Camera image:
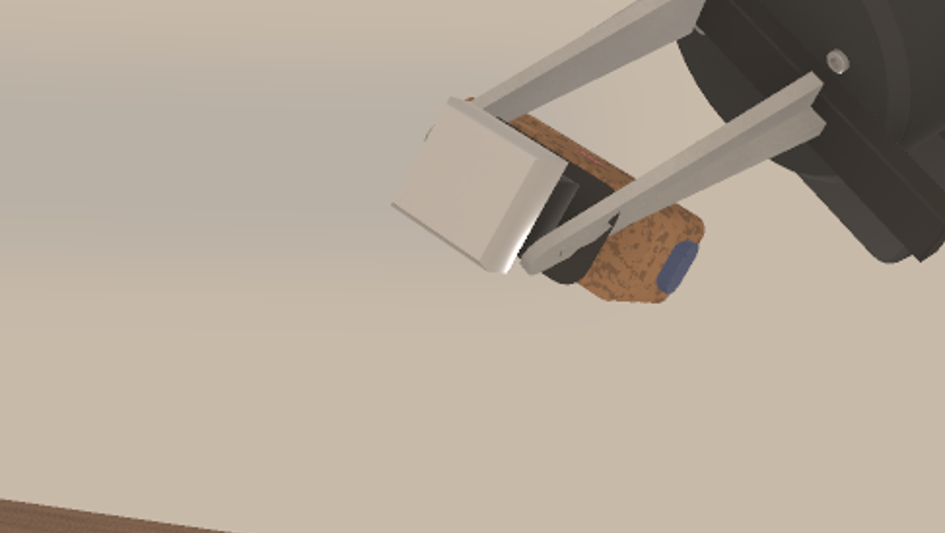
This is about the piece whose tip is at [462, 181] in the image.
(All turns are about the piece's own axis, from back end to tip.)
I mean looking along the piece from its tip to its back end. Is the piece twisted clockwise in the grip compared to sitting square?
no

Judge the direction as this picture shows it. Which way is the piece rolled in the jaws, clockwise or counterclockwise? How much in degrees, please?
counterclockwise, 18°

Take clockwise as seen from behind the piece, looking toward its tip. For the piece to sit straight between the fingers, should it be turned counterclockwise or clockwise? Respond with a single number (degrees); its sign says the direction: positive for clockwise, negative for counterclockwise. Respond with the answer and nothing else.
-18

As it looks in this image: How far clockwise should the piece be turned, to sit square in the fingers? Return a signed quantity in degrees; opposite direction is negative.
18
